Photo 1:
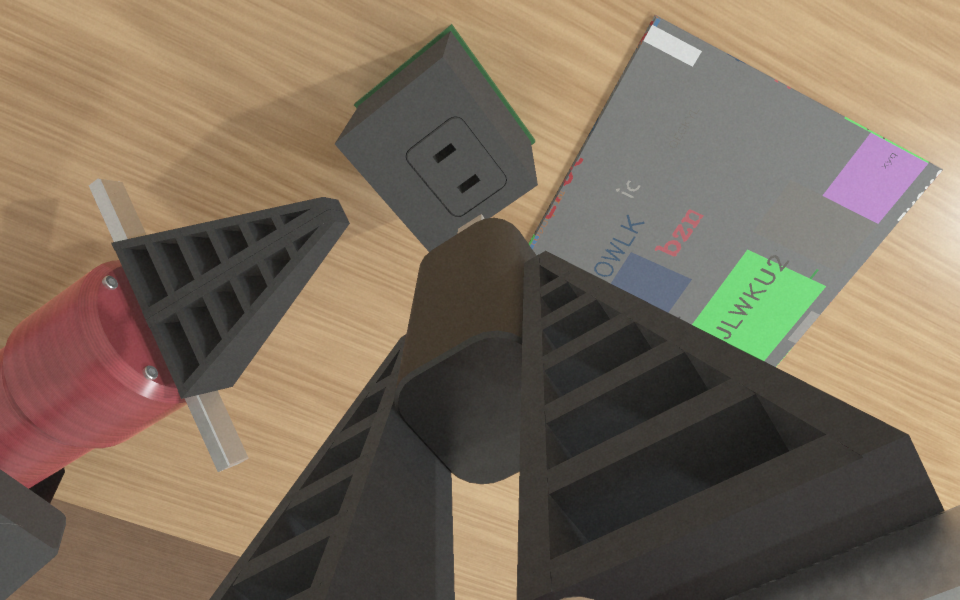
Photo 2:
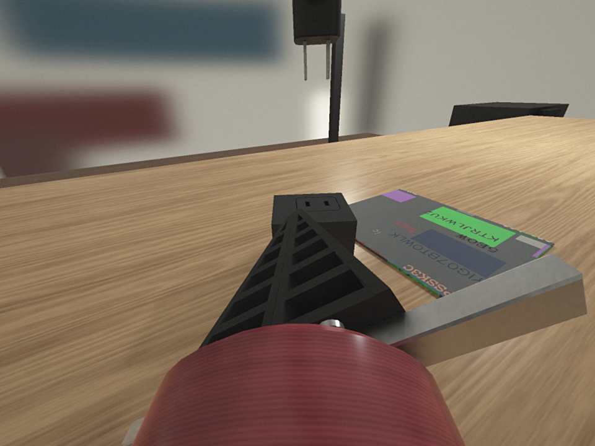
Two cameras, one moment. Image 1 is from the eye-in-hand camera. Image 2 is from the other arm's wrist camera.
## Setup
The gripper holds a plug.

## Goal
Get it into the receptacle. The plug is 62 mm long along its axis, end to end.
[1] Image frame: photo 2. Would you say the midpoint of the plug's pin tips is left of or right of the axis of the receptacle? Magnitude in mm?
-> 2 mm left

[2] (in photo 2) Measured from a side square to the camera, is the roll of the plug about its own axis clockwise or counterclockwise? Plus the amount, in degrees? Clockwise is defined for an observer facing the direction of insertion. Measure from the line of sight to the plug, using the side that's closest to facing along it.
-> 4° counterclockwise

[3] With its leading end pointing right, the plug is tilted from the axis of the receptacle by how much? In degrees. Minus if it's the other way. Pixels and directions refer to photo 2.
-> 2

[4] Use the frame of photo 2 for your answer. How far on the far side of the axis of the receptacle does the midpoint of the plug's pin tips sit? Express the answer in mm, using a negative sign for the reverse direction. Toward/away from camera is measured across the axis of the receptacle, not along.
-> 13

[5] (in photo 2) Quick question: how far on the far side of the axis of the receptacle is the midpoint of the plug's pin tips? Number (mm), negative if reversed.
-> 13

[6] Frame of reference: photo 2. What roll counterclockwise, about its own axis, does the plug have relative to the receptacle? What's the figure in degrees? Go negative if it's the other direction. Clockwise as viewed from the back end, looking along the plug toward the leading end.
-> -3

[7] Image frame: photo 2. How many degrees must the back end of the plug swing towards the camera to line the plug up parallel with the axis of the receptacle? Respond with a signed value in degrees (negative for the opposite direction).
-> 1

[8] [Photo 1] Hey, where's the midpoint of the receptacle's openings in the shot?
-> (456, 168)

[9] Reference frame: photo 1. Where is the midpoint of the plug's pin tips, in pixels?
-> (487, 245)

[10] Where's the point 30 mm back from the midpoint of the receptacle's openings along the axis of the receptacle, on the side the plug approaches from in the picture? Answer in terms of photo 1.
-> (452, 204)

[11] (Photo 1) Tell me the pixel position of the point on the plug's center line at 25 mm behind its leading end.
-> (487, 297)

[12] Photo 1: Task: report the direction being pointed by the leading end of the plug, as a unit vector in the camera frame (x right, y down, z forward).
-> [0.00, -0.49, 0.87]

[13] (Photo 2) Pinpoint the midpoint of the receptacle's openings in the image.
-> (317, 203)

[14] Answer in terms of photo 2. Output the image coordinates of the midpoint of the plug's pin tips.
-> (316, 79)

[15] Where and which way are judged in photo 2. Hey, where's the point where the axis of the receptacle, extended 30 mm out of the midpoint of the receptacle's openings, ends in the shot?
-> (318, 158)

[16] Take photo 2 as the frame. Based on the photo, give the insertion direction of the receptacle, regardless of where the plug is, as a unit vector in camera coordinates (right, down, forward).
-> [0.02, 0.88, 0.47]

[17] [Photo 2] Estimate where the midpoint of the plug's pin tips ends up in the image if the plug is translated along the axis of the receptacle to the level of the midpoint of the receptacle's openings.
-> (315, 196)

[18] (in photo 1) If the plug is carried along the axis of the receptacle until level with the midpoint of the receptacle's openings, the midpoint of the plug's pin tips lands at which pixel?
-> (488, 145)

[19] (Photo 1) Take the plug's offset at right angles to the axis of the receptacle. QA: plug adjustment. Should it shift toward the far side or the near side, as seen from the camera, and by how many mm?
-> Far side, 8 mm

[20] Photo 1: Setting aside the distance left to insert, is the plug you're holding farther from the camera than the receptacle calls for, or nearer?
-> Nearer
